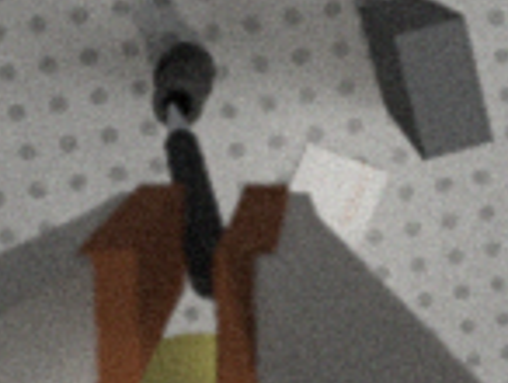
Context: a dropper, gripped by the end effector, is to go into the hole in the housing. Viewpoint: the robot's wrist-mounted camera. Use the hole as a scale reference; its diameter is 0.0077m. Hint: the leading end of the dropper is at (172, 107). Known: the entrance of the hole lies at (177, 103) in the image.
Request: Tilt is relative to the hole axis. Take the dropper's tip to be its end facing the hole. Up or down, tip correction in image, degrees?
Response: Down 2.8°
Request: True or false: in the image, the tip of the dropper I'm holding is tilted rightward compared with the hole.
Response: False
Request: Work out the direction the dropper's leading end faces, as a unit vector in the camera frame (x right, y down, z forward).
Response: [-0.22, -0.25, 0.95]
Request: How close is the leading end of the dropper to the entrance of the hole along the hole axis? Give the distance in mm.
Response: Unclear from nearly end-on: about 0 to 19 mm. A side view would settle it.
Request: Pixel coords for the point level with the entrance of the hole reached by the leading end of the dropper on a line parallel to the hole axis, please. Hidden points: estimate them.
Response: (173, 102)
